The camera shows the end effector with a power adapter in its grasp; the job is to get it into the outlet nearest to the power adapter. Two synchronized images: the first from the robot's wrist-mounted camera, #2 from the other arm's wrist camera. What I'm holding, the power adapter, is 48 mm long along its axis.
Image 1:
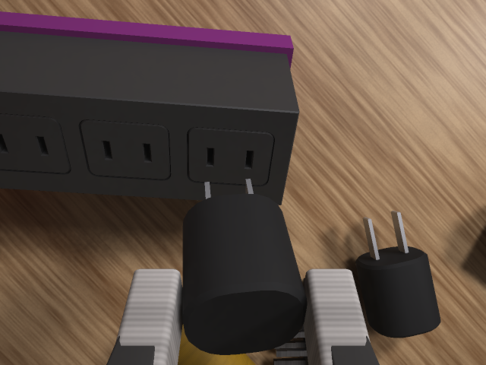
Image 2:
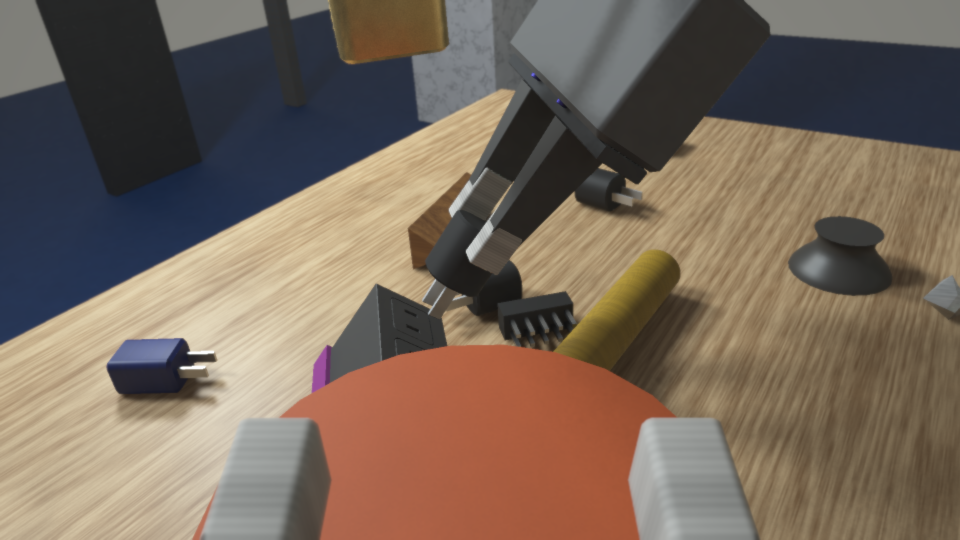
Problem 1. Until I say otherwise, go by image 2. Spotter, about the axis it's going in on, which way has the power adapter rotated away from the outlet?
Counterclockwise
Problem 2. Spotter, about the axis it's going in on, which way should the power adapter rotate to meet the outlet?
Clockwise
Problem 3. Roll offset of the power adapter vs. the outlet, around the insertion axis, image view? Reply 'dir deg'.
ccw 5
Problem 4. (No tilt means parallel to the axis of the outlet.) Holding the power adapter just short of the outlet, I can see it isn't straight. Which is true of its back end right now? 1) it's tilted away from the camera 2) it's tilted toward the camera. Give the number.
1
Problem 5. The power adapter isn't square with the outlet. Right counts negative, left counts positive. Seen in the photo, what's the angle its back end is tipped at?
3°
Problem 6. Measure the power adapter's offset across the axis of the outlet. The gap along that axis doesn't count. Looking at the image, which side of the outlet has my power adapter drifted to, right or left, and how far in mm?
Right, 4.0 mm
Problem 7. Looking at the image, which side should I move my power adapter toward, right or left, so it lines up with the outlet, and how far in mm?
Left, 4.0 mm
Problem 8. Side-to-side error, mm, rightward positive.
4.0 mm
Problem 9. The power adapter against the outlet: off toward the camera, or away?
away
